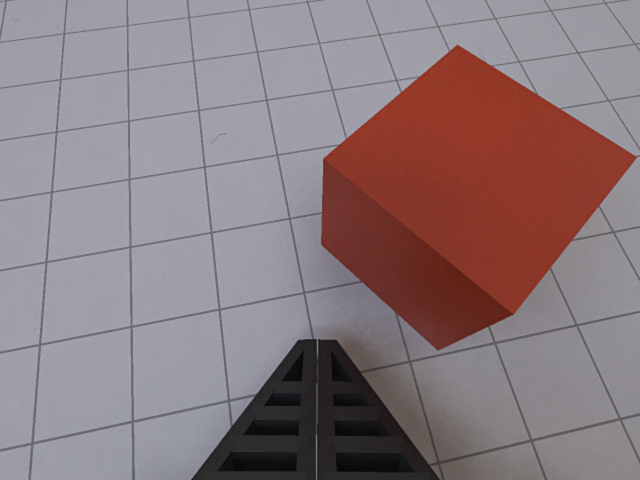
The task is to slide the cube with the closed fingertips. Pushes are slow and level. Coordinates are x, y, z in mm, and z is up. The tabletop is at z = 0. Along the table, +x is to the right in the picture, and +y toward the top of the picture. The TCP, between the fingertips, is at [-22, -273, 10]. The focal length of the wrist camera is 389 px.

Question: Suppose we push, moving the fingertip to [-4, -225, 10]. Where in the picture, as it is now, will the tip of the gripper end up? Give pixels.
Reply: [377, 188]

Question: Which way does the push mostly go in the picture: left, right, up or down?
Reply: up

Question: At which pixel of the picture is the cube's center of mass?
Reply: [446, 210]

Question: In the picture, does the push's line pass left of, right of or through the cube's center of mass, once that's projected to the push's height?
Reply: Left of it

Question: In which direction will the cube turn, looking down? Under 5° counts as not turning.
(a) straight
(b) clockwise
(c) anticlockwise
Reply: b
